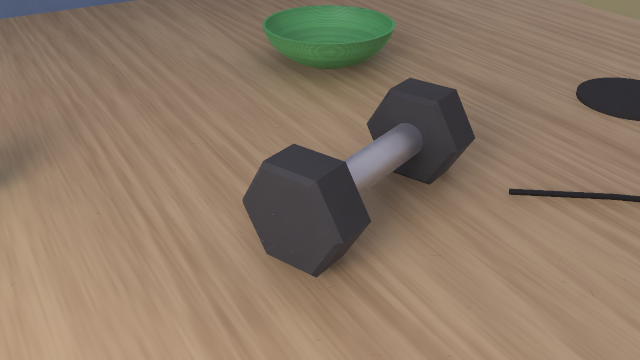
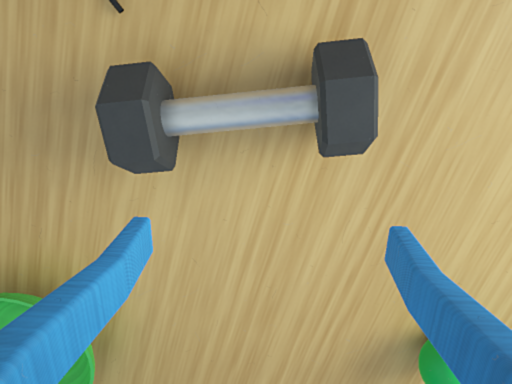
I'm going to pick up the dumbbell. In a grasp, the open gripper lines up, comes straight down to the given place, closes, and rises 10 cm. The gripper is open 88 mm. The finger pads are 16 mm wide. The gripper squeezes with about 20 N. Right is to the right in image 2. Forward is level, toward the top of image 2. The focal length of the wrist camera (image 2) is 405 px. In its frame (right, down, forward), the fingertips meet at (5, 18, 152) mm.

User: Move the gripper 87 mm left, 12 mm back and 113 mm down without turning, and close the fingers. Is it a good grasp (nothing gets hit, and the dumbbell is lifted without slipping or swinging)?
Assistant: No.

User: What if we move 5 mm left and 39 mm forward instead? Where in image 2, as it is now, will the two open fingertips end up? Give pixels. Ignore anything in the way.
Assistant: (125, 133) and (386, 141)

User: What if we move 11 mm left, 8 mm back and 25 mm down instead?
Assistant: (144, 222) and (343, 229)
